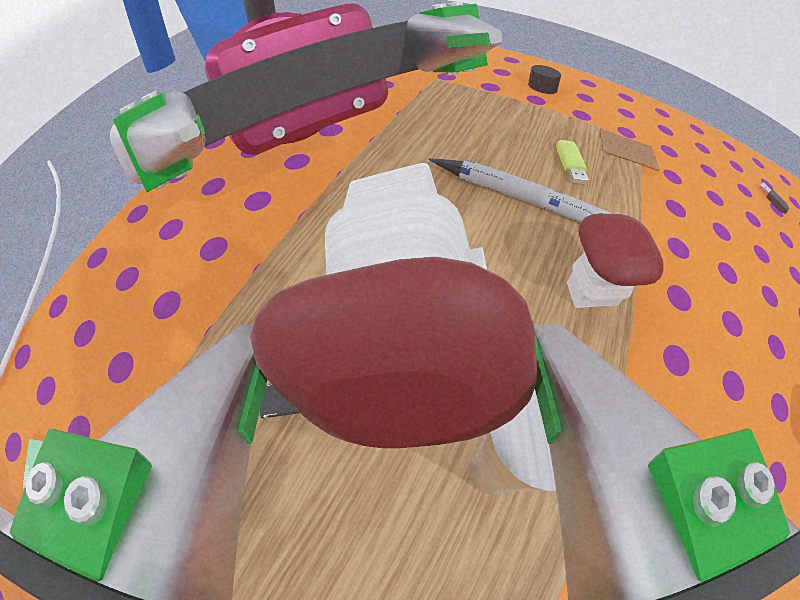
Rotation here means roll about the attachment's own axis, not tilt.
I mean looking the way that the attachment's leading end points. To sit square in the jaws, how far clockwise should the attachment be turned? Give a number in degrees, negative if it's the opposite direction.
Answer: 17
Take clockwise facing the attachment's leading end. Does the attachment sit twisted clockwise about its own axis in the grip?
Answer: Yes
